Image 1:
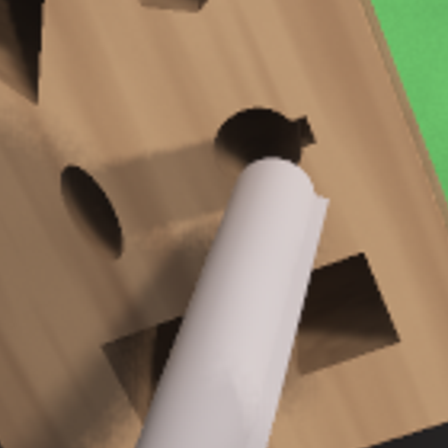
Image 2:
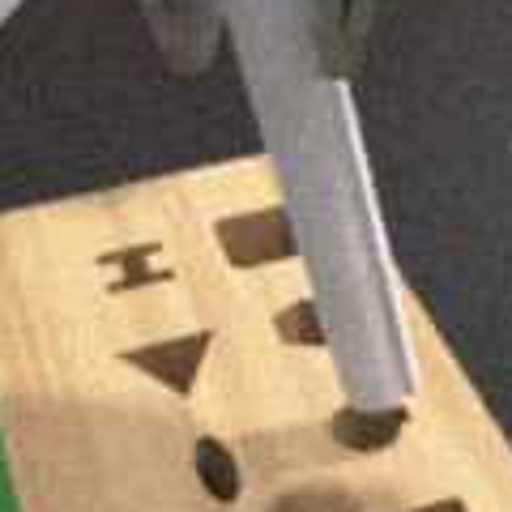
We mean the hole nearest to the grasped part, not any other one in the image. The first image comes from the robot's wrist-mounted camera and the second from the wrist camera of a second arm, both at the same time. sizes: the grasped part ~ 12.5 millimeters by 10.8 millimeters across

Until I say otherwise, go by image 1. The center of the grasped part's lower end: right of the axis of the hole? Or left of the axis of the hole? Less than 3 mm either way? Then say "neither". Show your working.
Tip at [274, 195], hole at [257, 149]
Gap along the axis ≈ 10.5 mm
Pushed straight in, it lands at [273, 164]
Its miss has a component of 15.4 px right
Scale that way ≈ 7.26 px/mm
Offset = 15.4 / 7.26 = 2.1 mm
=> neither
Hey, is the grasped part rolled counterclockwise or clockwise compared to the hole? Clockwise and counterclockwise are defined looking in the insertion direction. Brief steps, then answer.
Across its tip, its midline runs from [228, 183] to [320, 206]
Matched to the hole, that would run from [231, 208] to [318, 181]
So it's rolled about 34° clockwise
=> clockwise
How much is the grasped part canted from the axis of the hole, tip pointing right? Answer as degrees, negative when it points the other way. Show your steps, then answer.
Tip at [274, 195]
50 mm back along its center line: [201, 419]
If it were straight, that would be at [279, 398]
The difference has a component of 79.2 px left
At about 9.9 px/mm, that's 79.2 / 9.9 = 8.0 mm
Its tail end leans asin(8.0 / 50) = 9° that way, so its tip points right
=> 9
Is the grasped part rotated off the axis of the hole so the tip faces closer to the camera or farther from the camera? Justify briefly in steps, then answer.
Tip at [274, 195]
50 mm back along its center line: [201, 419]
If it were straight, that would be at [279, 398]
The difference has a component of 24.0 px farther from the camera
At about 8.31 px/mm, that's 24.0 / 8.31 = 2.9 mm
Its tail end leans asin(2.9 / 50) = 3° that way, so its tip points closer to the camera
=> closer
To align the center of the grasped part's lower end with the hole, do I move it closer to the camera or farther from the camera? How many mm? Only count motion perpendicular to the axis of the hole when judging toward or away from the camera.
2.2 mm closer
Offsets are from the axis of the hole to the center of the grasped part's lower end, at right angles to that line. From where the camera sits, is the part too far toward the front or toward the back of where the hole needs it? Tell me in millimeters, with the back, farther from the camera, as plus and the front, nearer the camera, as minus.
+2.2 mm
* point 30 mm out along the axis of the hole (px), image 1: [257, 245]
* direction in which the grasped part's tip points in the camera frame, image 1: [0.24, -0.53, 0.81]
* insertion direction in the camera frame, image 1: [0.08, -0.49, 0.87]
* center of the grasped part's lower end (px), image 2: [376, 387]
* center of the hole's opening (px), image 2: [365, 424]
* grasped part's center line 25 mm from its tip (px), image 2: [343, 271]
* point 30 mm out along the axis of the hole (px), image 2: [358, 283]
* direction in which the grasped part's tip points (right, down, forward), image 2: [0.17, 0.70, 0.69]
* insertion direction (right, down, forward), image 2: [0.01, 0.76, 0.65]
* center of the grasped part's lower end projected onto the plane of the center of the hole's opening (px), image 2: [378, 434]
